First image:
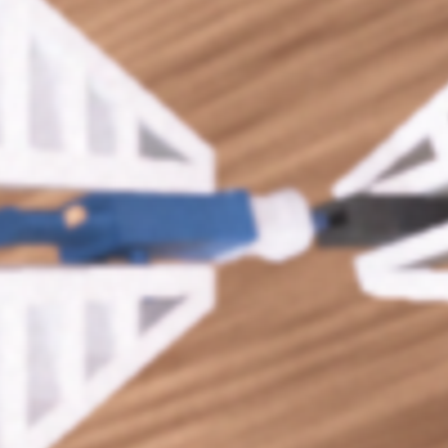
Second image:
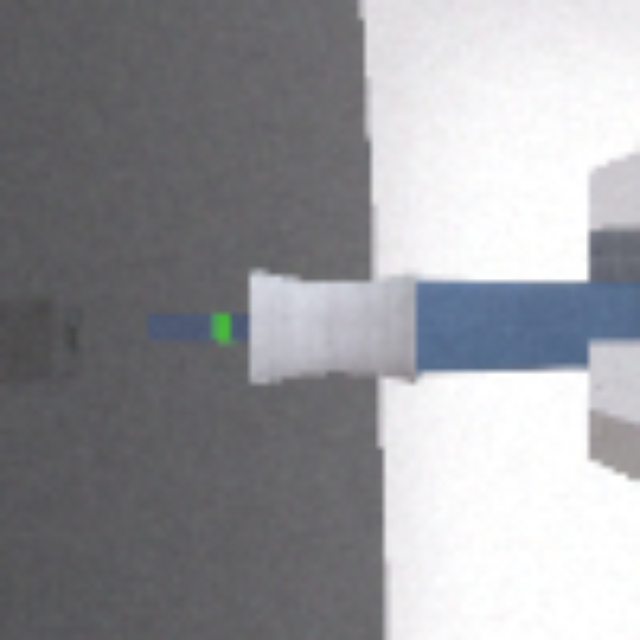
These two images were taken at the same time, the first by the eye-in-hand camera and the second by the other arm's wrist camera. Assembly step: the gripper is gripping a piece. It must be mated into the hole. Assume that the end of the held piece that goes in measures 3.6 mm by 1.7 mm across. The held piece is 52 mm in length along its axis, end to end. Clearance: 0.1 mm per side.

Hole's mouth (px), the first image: (334, 220)
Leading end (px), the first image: (315, 224)
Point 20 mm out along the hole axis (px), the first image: (236, 219)
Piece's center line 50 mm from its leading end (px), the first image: (12, 228)
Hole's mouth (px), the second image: (72, 339)
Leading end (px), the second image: (150, 328)
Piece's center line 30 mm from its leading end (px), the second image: (608, 327)
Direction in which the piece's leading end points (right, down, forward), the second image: [-0.97, 0.00, 0.25]
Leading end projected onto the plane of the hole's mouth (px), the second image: (69, 327)
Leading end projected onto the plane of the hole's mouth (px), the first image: (340, 224)
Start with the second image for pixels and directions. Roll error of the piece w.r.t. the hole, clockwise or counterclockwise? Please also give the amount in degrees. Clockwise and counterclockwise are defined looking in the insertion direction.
Unclear from this view: somewhere between 34° clockwise and 8° counterclockwise. I'd look again from closer, or from another side.
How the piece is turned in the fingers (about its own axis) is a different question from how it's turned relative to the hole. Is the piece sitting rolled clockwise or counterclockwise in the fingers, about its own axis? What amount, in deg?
Hard to tell from this view: somewhere between 18° clockwise and 24° counterclockwise. I'd look again from closer, or from another side.
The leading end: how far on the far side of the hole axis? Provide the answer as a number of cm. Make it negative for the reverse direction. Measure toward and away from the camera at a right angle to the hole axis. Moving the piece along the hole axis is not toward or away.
-0.1
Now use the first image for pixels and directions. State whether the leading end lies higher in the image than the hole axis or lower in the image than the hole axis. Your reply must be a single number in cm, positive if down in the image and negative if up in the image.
0.0
